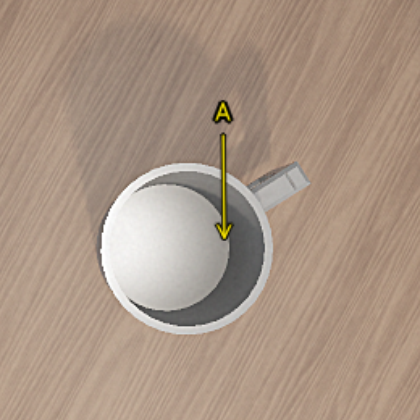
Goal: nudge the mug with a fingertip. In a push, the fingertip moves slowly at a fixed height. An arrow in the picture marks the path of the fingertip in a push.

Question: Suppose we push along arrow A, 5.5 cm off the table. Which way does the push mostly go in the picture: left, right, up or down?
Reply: down

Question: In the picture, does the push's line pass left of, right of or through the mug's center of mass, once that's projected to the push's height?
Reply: Right of it

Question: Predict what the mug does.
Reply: It slides, and turns clockwise by about 20° (seen from above).
